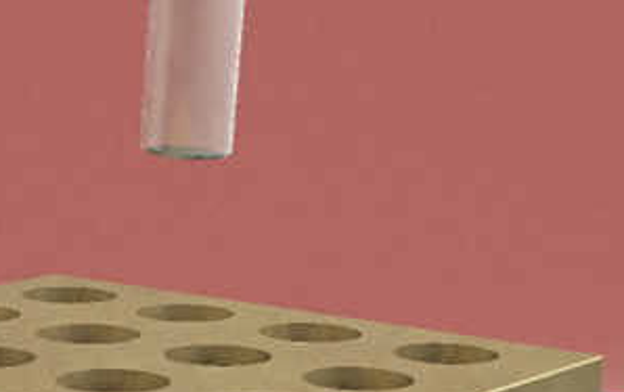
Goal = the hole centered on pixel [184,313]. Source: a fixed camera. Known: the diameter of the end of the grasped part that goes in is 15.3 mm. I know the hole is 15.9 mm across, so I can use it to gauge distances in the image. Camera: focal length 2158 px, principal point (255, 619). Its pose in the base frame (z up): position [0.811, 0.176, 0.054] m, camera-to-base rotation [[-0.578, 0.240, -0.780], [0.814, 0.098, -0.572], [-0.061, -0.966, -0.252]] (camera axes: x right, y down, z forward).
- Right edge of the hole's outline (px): (234, 314)
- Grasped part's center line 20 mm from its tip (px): (194, 30)
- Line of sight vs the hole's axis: 80°
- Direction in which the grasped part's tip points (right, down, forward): [-0.09, 0.93, 0.37]
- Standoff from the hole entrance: 22 mm
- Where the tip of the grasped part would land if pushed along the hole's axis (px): (183, 281)
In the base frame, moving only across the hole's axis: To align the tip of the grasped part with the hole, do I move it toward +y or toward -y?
+y
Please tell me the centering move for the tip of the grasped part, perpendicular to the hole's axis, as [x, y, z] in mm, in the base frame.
[23.8, 18.2, -2.0]
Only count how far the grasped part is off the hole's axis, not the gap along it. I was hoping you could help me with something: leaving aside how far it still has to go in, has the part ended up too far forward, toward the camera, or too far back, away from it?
back
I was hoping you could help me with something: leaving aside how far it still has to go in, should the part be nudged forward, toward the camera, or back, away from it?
forward
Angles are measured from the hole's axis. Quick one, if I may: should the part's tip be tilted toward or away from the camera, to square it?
Toward
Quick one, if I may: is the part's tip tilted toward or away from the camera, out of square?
Away
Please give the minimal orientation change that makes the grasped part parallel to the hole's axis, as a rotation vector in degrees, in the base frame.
[5, -1, 0]
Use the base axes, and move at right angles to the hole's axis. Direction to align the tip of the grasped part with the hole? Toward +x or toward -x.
+x
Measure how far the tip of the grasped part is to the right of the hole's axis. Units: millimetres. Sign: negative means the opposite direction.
0
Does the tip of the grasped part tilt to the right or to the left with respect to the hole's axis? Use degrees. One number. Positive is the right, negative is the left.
-4
